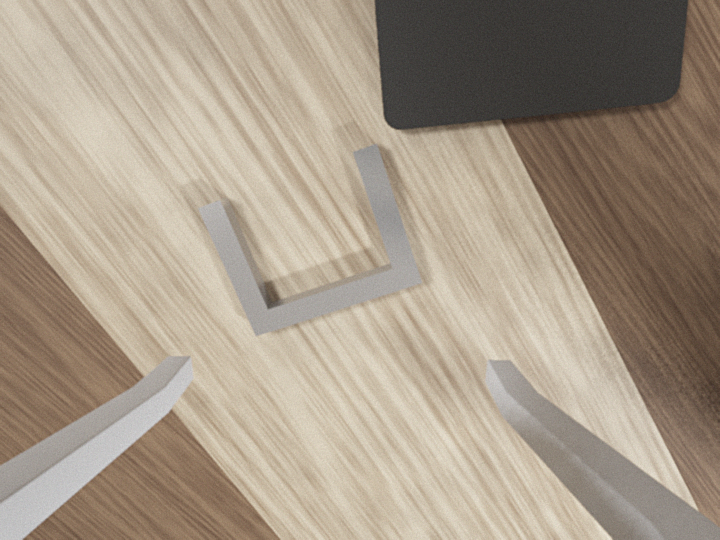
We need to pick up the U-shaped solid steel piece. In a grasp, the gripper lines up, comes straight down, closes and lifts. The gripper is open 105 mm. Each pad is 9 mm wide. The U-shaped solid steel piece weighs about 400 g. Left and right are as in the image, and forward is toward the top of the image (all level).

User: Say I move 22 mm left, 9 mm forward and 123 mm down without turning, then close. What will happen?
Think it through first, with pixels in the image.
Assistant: Open fingertips: (232, 257) and (400, 258)
Their height above the table: 4 mm
Way in: a finger hits the U-shaped solid steel piece at (228, 268).
Answer: A finger hits the U-shaped solid steel piece on the way in.
